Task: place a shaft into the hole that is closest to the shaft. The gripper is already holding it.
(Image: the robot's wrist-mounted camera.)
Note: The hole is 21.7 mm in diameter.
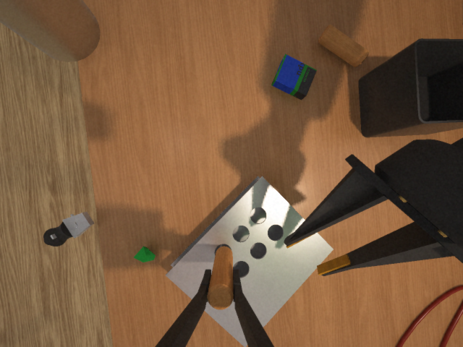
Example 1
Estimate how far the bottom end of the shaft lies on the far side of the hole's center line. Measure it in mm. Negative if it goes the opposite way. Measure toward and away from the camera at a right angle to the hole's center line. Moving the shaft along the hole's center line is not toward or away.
2
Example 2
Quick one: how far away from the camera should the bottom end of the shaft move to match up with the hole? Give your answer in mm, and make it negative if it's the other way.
-2
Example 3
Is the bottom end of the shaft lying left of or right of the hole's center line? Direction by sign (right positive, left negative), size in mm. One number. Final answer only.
1
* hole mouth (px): [223, 252]
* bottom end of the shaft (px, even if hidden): [224, 254]
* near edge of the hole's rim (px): [222, 243]
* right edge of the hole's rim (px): [231, 251]
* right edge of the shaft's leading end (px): [231, 253]
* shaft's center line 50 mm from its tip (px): [221, 281]
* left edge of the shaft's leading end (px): [217, 254]
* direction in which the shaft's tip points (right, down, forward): [0.00, 0.00, 1.00]
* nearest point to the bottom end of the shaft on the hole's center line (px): [223, 252]
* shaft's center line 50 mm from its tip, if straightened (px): [226, 281]
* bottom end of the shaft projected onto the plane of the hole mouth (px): [224, 253]
